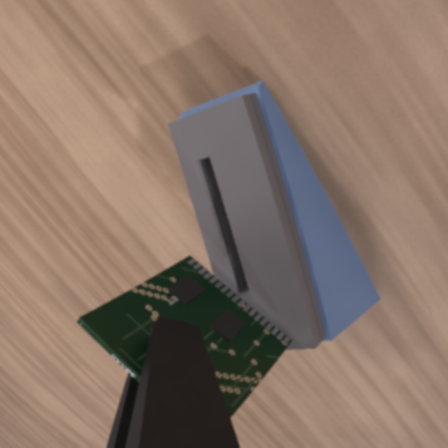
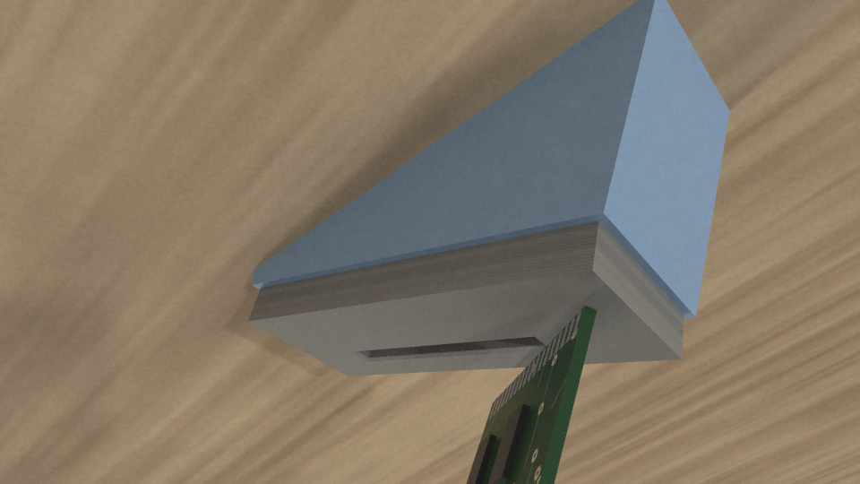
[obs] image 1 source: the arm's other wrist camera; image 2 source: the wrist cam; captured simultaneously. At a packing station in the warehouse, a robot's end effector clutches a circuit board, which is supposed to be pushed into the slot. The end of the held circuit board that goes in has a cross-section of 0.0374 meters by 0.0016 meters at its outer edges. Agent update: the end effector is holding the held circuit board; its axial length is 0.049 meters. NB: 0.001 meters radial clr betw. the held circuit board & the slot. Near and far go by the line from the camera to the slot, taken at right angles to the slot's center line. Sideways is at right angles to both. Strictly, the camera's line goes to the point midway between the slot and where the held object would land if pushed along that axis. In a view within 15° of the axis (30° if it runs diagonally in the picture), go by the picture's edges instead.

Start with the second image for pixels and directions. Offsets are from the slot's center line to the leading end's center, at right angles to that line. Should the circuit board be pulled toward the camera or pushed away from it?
pushed

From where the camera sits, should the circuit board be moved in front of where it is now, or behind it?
behind

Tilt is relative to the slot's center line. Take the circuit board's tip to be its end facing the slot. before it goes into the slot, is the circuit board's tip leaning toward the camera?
no

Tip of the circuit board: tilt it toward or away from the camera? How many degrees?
Toward, 7.6°

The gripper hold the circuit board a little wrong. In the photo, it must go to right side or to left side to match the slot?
Left side

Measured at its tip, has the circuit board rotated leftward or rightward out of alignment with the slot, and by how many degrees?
Rightward, 7.1°

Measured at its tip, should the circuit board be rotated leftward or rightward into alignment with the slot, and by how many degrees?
Leftward, 7.1°

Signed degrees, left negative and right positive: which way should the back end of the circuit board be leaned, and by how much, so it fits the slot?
+7.1°

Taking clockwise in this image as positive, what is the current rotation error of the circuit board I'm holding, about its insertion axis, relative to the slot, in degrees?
-38.4°
